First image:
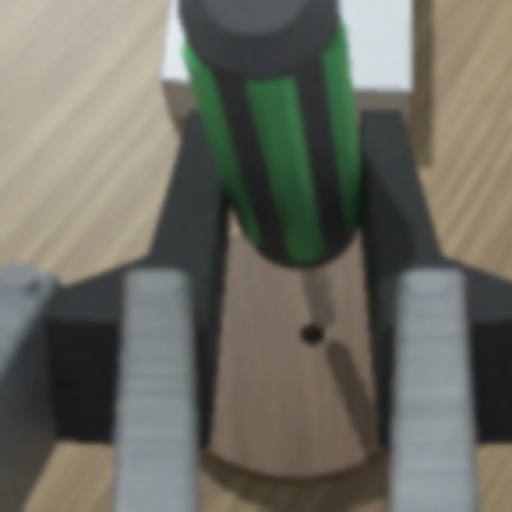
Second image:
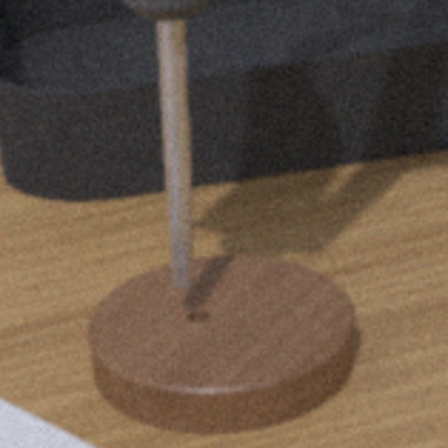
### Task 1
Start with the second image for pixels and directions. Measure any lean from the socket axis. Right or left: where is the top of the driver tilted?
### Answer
right
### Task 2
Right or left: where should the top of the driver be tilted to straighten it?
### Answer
left
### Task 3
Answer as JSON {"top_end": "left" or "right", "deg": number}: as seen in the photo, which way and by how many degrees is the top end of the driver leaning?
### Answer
{"top_end": "right", "deg": 2.1}
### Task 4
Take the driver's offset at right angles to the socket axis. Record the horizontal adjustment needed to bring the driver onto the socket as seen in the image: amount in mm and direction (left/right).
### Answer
2.4 mm right
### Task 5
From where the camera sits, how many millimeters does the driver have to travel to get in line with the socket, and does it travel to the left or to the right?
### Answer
2.4 mm, to the right
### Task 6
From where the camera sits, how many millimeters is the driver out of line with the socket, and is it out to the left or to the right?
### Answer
2.4 mm, to the left
